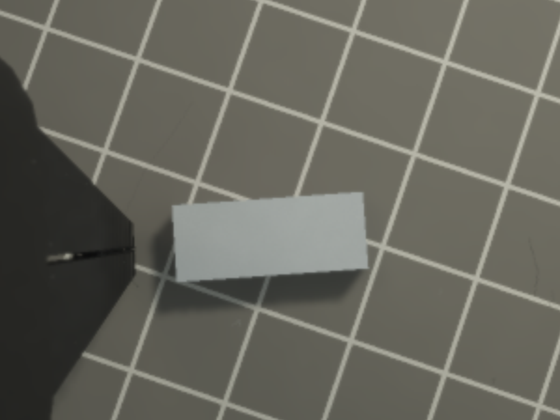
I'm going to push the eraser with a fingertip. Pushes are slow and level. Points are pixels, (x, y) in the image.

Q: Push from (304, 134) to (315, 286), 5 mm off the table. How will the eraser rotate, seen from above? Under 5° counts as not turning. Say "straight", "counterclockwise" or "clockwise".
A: clockwise
